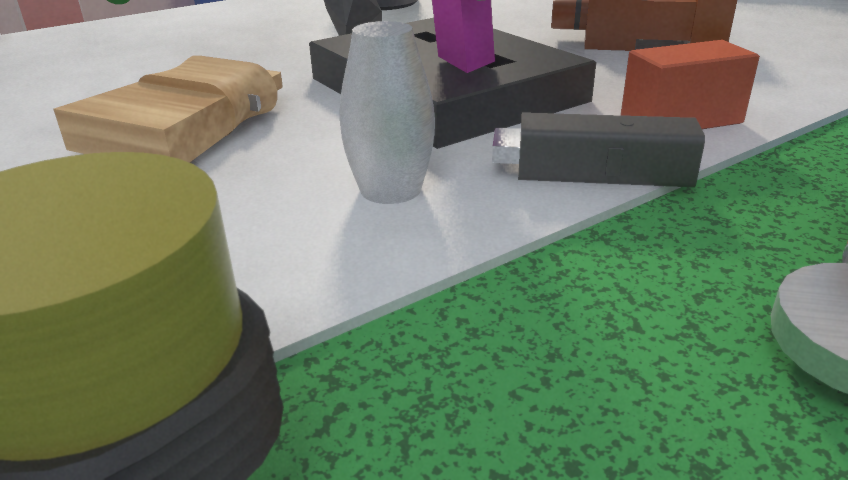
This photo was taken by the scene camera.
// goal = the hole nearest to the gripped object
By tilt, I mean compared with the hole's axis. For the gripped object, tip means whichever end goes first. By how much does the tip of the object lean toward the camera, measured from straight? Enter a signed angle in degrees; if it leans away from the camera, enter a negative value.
-9°

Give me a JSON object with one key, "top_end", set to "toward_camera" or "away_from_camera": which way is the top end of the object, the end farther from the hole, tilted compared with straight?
{"top_end": "toward_camera"}

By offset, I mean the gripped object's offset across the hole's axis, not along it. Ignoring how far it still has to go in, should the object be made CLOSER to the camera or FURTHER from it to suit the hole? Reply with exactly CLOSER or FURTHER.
FURTHER

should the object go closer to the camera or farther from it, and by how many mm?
farther from the camera, 5 mm

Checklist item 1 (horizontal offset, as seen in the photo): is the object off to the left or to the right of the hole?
Left

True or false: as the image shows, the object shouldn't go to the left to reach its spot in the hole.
True

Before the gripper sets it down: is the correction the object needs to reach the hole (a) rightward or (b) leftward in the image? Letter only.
a

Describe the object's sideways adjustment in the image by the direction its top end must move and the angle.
Right, 5°

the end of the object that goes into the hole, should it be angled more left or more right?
left
